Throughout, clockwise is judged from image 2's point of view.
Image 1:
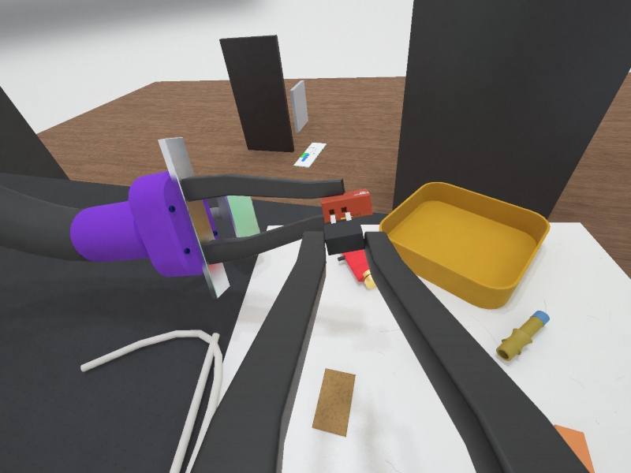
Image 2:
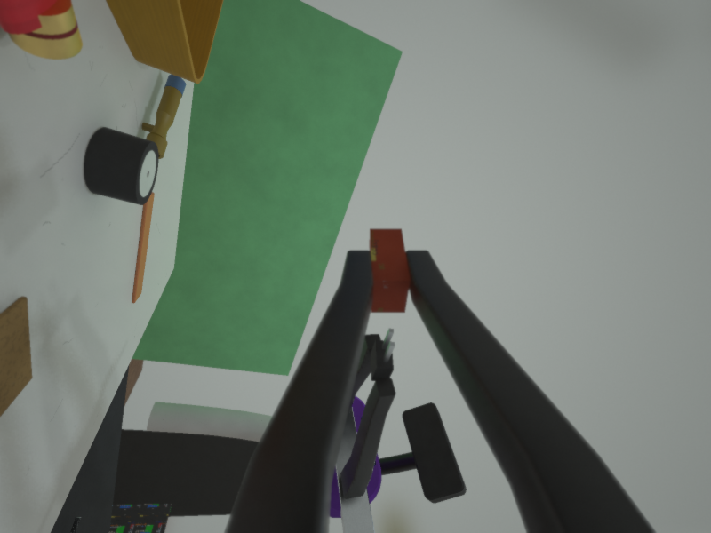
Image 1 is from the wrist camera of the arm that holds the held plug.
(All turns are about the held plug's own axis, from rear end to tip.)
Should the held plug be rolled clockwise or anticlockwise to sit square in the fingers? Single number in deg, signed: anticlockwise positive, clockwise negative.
11.8

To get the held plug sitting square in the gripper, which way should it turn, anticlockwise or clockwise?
Anticlockwise
